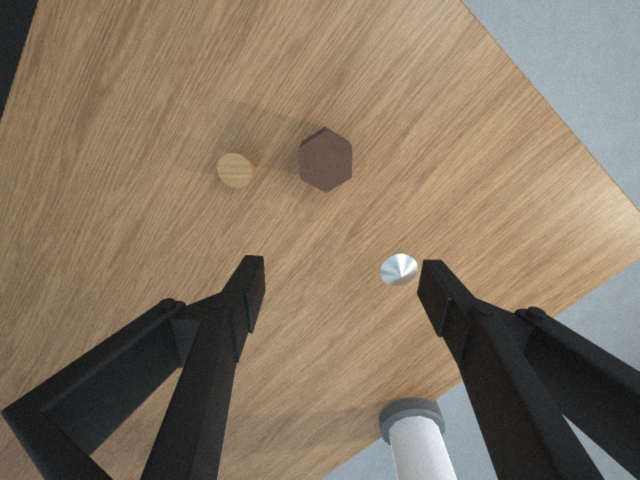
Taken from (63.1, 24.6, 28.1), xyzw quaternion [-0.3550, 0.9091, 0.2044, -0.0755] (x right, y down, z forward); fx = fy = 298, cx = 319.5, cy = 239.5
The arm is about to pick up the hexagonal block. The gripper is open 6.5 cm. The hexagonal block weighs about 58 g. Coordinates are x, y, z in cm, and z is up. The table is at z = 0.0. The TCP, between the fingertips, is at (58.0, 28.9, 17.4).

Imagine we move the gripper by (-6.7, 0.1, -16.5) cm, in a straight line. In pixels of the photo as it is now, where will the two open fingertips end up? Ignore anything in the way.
(347, 225) and (413, 227)

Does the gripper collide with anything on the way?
No.
